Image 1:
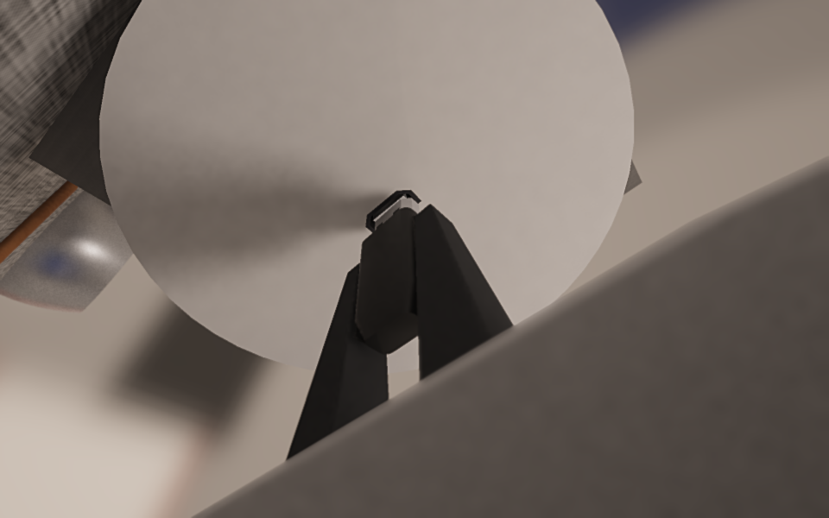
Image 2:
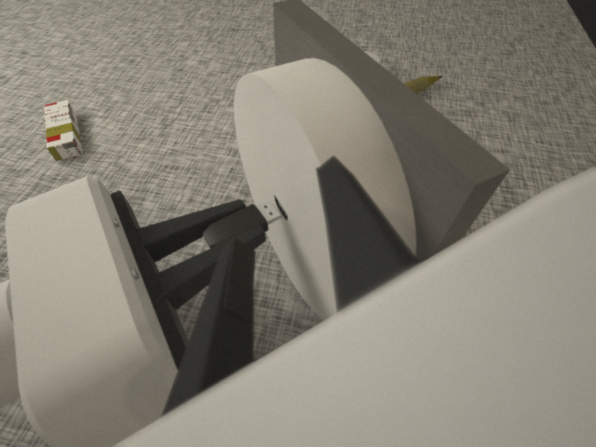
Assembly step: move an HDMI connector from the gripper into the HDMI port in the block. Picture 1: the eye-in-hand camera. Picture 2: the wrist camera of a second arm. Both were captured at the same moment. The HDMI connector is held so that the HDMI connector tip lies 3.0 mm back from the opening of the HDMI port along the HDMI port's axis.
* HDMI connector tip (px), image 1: [393, 214]
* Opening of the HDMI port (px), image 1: [390, 211]
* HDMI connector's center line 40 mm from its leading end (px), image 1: [396, 330]
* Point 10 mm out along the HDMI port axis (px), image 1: [394, 231]
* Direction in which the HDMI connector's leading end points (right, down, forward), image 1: [-0.05, -0.63, 0.77]
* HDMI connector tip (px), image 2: [275, 209]
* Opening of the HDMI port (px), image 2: [281, 208]
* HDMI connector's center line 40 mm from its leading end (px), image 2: [209, 242]
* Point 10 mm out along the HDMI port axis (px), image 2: [264, 215]
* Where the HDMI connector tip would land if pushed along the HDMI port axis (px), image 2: [280, 207]
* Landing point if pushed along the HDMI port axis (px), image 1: [392, 209]

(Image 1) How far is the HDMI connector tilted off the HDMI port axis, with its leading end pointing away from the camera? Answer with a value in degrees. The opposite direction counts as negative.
0

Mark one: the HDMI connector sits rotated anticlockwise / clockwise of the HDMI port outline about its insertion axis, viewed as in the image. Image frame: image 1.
anticlockwise

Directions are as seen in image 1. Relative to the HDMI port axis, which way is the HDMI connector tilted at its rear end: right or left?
Left

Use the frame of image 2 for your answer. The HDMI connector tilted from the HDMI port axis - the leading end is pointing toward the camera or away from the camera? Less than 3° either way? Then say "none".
none
